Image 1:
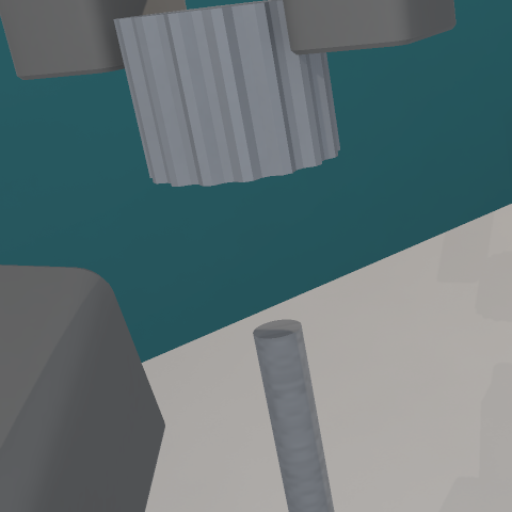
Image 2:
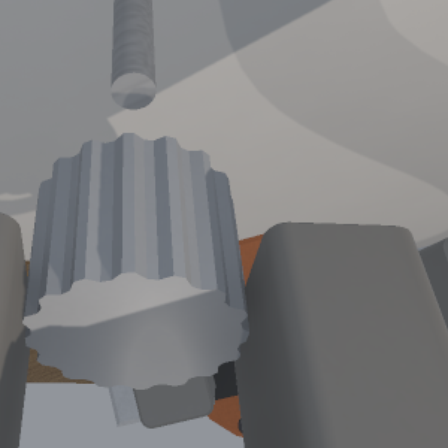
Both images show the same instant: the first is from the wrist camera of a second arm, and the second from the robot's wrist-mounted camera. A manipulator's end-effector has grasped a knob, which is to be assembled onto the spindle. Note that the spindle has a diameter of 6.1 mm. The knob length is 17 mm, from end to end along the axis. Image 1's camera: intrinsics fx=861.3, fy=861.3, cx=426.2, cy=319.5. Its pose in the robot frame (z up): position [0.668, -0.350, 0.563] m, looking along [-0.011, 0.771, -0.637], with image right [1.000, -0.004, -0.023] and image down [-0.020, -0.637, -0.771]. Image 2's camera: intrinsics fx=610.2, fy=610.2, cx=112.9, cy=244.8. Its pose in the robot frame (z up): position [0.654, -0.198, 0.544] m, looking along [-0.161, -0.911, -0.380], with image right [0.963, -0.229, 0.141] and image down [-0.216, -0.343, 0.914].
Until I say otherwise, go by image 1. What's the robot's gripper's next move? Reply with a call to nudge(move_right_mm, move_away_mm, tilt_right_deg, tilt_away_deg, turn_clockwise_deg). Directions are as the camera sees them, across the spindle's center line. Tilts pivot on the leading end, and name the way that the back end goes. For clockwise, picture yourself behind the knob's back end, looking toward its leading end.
nudge(-0.1, 0.0, 0, 0, 0)
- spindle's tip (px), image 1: (277, 328)
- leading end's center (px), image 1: (246, 162)
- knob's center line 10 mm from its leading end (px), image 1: (230, 75)
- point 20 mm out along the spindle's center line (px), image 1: (247, 172)
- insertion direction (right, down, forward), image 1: [0.11, 0.92, 0.37]
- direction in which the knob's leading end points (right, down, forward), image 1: [0.11, 0.92, 0.37]
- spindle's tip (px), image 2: (133, 91)
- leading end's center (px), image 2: (134, 206)
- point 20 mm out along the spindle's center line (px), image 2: (134, 199)
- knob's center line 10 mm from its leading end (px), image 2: (135, 278)
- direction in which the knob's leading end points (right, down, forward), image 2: [0.02, -0.78, 0.62]
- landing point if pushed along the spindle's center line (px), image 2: (134, 91)
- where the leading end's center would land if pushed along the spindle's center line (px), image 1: (277, 328)
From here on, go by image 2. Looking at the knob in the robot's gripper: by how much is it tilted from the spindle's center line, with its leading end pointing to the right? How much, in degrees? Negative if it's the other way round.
-0.1
